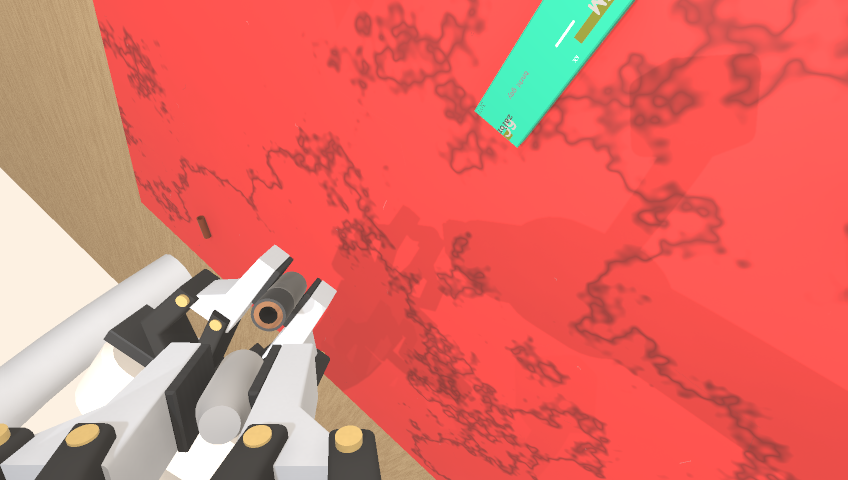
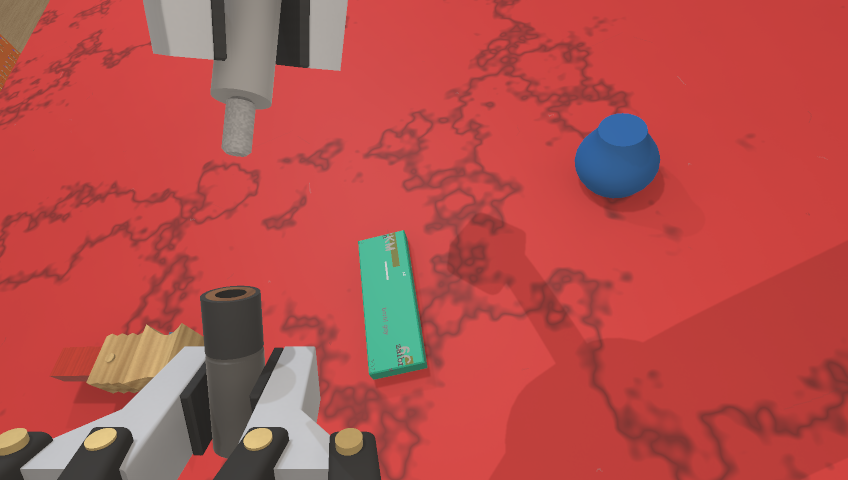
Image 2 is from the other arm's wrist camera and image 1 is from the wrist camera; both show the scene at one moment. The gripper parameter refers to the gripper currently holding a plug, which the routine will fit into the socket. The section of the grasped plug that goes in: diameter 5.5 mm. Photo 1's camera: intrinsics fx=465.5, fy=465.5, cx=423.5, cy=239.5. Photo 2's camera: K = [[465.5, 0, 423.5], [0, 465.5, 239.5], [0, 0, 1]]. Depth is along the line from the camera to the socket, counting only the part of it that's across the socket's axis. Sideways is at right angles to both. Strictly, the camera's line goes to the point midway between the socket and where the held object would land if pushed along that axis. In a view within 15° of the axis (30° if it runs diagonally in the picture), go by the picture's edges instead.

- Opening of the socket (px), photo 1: x=268, y=315
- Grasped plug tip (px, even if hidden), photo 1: x=247, y=359
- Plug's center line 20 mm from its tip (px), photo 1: x=237, y=383
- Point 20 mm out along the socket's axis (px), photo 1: x=248, y=339
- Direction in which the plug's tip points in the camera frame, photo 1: [-0.25, -0.03, 0.97]
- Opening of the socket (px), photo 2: x=230, y=293
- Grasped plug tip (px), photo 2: x=236, y=154
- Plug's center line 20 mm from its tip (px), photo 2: x=245, y=55
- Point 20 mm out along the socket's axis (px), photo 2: x=223, y=197
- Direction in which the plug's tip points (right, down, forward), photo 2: [-0.07, 1.00, -0.07]
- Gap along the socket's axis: 28.6 mm
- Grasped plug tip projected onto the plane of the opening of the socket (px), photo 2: x=245, y=294
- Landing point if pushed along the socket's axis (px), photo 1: x=275, y=321
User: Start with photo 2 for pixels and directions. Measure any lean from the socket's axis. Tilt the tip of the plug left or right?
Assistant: Right
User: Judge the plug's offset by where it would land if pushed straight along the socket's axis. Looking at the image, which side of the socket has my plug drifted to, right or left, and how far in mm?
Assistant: Right, 2.8 mm
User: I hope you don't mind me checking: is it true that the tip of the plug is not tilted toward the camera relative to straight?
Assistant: No
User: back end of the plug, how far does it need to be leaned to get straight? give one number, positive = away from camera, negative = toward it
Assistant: -12.5°
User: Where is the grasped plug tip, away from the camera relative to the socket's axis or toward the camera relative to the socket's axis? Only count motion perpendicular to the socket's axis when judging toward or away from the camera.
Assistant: Toward
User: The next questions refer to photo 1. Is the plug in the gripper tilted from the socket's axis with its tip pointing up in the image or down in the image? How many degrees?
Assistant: Down, 9.1 degrees
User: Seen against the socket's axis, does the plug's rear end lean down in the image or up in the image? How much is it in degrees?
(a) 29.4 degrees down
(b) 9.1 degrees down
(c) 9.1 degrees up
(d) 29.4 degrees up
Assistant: c
